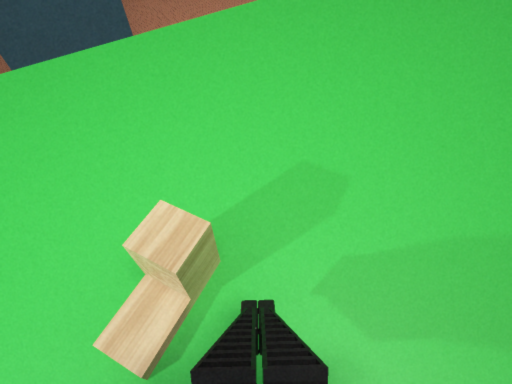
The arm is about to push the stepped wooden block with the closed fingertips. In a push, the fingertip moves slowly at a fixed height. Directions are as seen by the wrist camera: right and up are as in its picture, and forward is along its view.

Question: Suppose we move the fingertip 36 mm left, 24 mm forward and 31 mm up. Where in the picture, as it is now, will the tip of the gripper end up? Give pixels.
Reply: (202, 250)

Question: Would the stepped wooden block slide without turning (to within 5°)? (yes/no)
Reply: no

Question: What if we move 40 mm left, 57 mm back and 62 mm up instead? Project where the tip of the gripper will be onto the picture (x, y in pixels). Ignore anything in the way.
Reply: (157, 211)

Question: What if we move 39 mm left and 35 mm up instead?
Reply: (189, 252)

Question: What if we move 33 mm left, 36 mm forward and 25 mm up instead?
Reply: (210, 256)

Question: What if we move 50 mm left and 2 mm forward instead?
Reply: (171, 311)

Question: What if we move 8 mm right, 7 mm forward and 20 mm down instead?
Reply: (271, 340)
